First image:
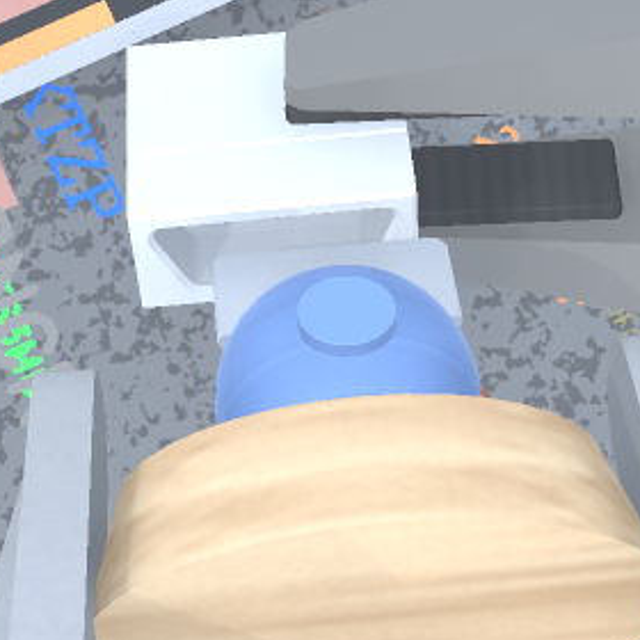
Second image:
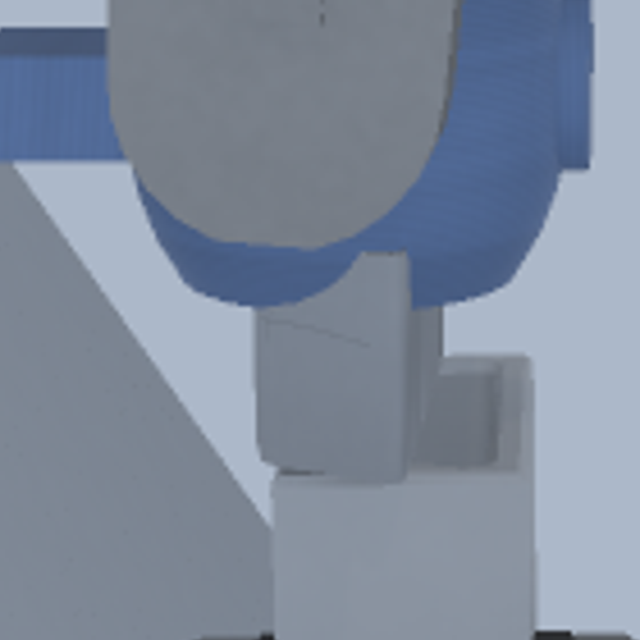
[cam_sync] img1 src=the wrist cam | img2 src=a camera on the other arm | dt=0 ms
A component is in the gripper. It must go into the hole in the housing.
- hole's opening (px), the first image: [276, 253]
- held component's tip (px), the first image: [328, 274]
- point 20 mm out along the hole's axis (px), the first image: [290, 427]
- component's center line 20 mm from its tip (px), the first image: [354, 444]
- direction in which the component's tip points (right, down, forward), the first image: [-0.09, -0.69, 0.72]
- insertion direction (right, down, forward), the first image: [-0.06, -0.71, 0.70]
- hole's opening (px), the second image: [412, 409]
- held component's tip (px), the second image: [351, 421]
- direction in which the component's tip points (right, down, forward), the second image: [0.00, 0.97, 0.24]
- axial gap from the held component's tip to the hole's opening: 0.05 cm
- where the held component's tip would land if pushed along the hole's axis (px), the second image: [351, 432]
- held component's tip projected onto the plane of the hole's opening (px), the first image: [328, 270]
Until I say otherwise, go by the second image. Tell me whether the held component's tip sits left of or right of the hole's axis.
left
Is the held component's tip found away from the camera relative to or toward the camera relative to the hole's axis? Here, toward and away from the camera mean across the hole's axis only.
toward
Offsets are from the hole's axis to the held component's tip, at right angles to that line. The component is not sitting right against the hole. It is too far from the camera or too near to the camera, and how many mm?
Too near to the camera, by 4.1 mm.
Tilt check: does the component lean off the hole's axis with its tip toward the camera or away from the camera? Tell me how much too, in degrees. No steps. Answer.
2 degrees away
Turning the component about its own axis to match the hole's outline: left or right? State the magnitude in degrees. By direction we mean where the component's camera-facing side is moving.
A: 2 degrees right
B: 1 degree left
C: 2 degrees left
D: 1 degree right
A
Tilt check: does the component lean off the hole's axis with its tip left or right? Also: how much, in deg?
1 degree left
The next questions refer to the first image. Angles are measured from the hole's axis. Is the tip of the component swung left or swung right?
It's swung left.
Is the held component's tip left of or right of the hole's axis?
right
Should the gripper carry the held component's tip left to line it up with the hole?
yes
